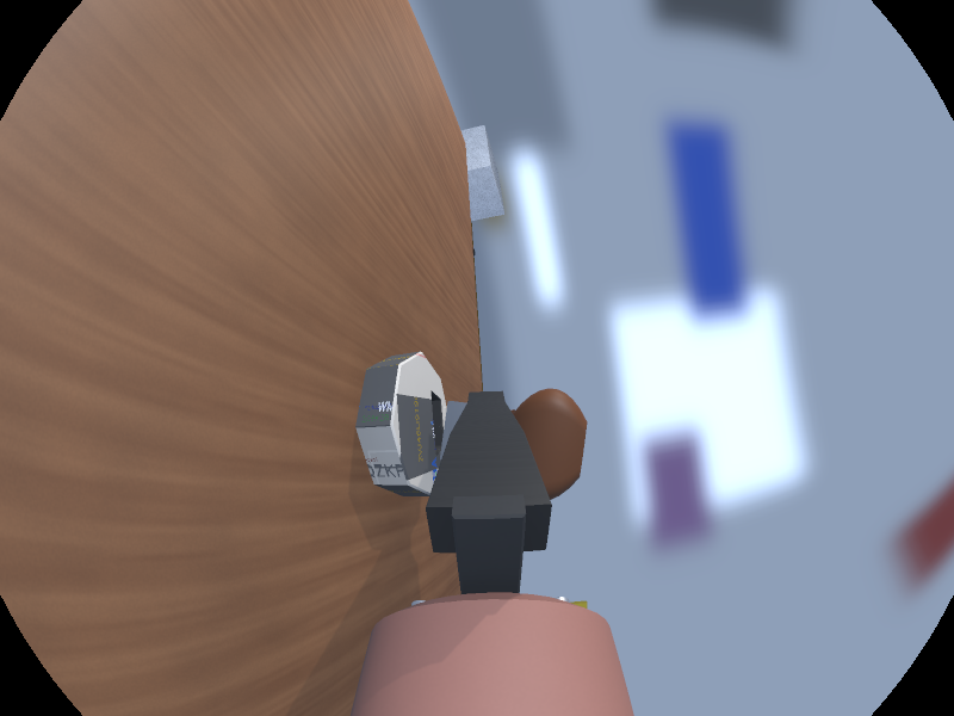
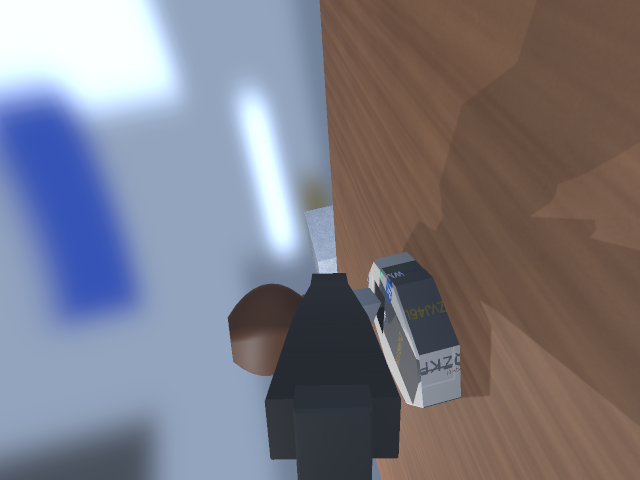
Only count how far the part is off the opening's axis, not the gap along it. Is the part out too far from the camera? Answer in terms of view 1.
No
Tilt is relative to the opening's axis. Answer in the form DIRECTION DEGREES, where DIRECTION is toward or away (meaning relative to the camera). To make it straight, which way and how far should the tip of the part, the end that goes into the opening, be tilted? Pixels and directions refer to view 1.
toward 6
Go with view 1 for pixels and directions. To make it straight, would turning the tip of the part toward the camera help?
Yes
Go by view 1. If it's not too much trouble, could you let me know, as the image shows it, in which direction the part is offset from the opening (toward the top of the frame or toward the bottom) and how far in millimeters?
Toward the bottom of the frame, 4.8 mm
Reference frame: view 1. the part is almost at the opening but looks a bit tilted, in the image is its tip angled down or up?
its tip is angled up.
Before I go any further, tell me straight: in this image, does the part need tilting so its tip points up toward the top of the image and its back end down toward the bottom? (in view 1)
No
